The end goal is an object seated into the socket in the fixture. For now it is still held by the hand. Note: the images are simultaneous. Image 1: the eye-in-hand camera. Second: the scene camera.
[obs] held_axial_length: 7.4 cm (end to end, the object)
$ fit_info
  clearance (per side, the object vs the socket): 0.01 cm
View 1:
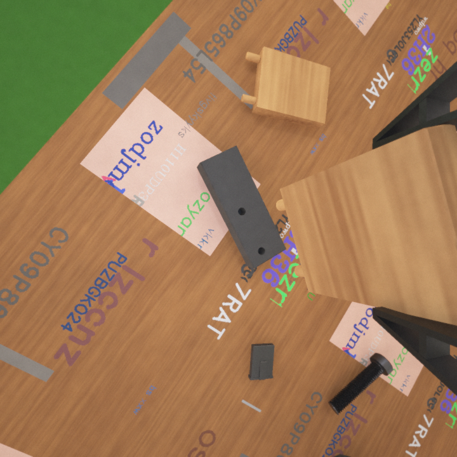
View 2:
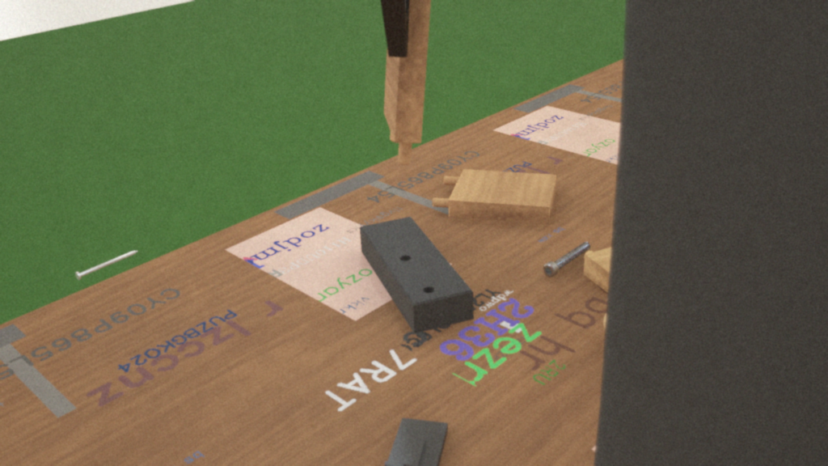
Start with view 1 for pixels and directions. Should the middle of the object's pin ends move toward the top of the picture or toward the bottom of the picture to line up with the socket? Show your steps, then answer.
Tip at (289, 238), socket at (251, 231)
Gap along the axis ≈ 67.5 mm
Pushed straight in, it lands at (245, 234)
Its miss has a component of 3.2 px toward the bottom of the picture
Scale that way ≈ 1.31 px/mm
Offset = 3.2 / 1.31 = 2.4 mm
Final answer: up

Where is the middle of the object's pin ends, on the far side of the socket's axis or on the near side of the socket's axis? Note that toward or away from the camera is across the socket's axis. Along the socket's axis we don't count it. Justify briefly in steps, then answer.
View 1: tip at (289, 238), socket at (251, 231)
View 2: tip at (399, 151), socket at (416, 273)
Let g be the gap along the axis, d the offset away from view 1's camera, and s the offset downward in view 1
s ≈ 2.5 mm
In view 1 it looks 19.2 mm out along the axis: 0.35 g + 0.94 d - 0.02 s = 19.2
In view 2 it looks 57.4 mm out along the axis: 0.86 g - 0.12 d - 0.5 s = 57.4
Solving: g = 67.5 mm, d = -4.7 mm
Final answer: near side

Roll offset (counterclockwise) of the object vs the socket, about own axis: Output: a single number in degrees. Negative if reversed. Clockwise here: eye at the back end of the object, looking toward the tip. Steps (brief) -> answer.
Across its tip, its midline runs from (278, 200) to (299, 275)
Matched to the socket, that would run from (271, 203) to (306, 272)
So it's rolled about 13° clockwise
Final answer: -13

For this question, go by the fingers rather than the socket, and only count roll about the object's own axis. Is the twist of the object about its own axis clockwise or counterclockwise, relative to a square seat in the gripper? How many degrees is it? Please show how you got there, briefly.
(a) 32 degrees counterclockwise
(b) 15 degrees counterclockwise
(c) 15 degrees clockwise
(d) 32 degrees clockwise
Across its tip, its midline runs from (278, 200) to (299, 275)
Square in the fingers, that would run from (287, 199) to (291, 278)
So it's rolled about 15° counterclockwise
Final answer: b

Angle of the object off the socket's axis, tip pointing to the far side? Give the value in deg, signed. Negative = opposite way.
-5

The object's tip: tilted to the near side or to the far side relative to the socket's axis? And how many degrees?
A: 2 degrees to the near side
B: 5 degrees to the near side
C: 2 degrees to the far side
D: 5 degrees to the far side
B

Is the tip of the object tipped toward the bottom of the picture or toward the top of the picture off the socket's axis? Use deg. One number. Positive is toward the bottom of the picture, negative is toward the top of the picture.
6

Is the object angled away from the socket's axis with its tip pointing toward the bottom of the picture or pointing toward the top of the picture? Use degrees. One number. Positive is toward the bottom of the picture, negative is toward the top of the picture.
6

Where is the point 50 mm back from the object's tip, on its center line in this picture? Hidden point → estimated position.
(376, 231)

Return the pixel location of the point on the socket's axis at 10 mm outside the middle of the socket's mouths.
(256, 231)

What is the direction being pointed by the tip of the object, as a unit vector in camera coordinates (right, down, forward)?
[-0.35, 0.08, 0.93]

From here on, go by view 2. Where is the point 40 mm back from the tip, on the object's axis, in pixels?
(404, 66)

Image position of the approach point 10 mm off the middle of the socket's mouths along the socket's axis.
(416, 256)

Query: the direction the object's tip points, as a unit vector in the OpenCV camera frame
[-0.06, 0.92, 0.40]

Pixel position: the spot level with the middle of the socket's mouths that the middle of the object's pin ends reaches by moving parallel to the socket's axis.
(406, 275)
